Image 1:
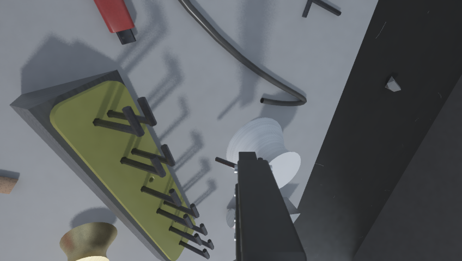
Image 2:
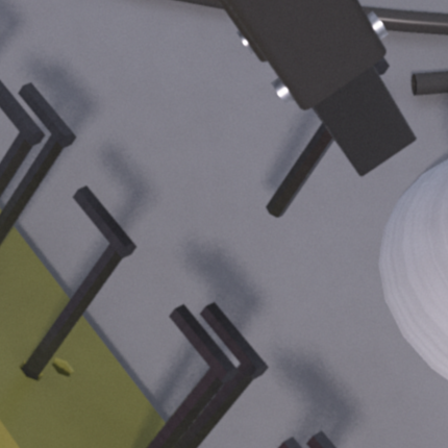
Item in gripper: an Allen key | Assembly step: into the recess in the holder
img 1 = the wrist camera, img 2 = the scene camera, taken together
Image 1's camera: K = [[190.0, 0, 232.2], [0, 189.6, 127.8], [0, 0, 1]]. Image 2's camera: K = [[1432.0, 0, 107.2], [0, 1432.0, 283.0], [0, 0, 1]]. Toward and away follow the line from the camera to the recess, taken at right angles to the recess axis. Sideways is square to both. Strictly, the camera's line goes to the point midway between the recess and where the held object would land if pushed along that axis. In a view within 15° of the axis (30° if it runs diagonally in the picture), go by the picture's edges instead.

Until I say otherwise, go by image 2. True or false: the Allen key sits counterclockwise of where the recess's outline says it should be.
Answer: False.
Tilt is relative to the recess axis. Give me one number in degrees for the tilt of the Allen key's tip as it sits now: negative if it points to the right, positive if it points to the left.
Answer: -3.1°
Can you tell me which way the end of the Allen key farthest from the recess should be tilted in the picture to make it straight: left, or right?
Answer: Right
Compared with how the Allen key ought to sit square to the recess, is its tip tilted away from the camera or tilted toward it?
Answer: Away from the camera
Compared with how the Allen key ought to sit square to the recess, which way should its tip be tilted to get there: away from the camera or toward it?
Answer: Toward it
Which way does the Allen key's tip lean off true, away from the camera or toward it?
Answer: Away
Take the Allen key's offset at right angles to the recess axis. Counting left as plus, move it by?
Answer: 15 mm
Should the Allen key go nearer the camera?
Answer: Yes
